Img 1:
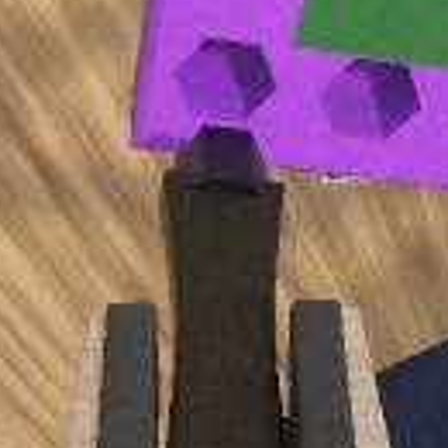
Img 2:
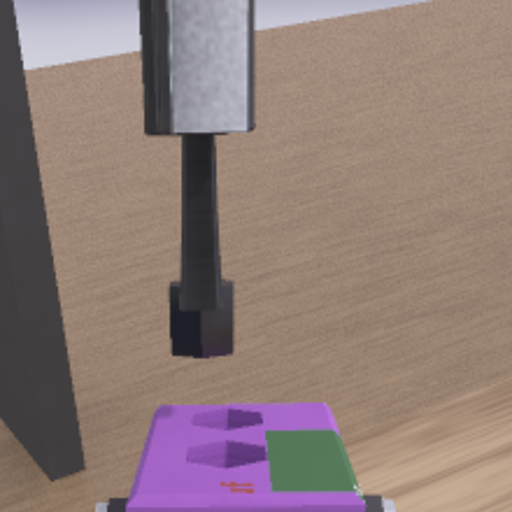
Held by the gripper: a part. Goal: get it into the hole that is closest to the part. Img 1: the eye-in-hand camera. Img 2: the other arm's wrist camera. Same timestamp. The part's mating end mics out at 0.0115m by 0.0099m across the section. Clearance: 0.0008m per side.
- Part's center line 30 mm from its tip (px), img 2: (199, 147)
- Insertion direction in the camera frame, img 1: [0.02, -0.72, 0.69]
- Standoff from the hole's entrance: 11.2 mm
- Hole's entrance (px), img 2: (227, 418)
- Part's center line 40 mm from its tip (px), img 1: (224, 397)
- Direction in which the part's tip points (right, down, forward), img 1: [0.02, -0.72, 0.69]
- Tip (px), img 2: (202, 351)
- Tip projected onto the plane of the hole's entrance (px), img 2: (204, 419)

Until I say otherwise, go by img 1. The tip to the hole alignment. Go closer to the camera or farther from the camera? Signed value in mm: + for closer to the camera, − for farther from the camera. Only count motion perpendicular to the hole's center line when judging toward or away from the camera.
3.7

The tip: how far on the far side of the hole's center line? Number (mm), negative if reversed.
3.7
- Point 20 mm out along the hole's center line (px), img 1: (227, 179)
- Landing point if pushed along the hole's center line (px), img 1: (219, 106)

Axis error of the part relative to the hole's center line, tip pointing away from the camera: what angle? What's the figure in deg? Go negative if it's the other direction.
0
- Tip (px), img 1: (220, 159)
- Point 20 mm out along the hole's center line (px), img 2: (225, 294)
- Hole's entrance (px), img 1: (225, 81)
